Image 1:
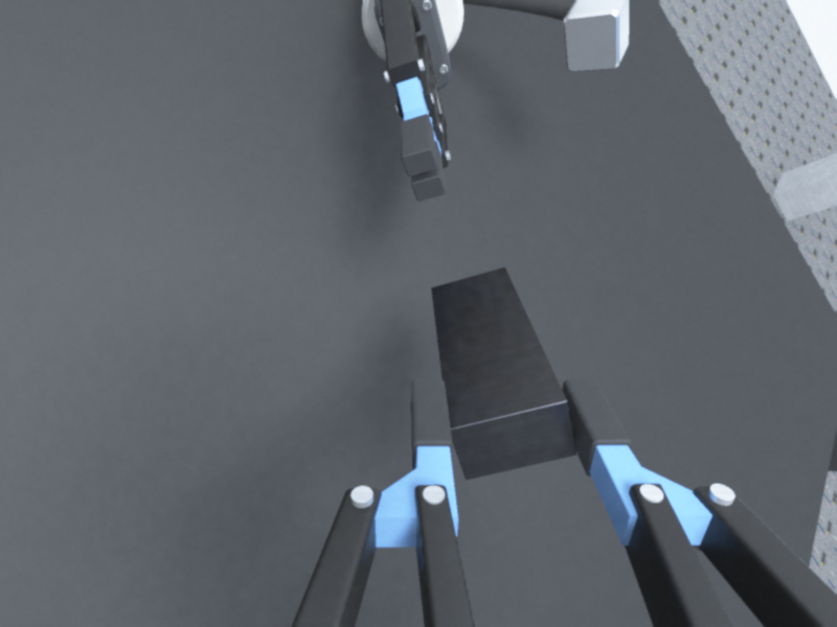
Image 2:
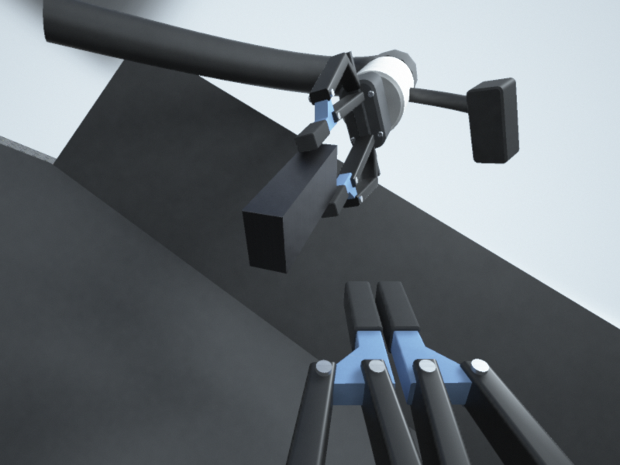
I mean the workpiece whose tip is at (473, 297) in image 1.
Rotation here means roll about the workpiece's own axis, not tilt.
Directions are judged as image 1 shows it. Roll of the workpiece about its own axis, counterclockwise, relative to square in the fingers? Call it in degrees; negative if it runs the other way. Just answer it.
17

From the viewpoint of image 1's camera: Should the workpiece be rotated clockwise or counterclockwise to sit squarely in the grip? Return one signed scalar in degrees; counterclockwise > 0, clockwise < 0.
-17

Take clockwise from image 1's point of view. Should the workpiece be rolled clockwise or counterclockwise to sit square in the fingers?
Clockwise

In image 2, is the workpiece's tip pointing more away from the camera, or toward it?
Toward
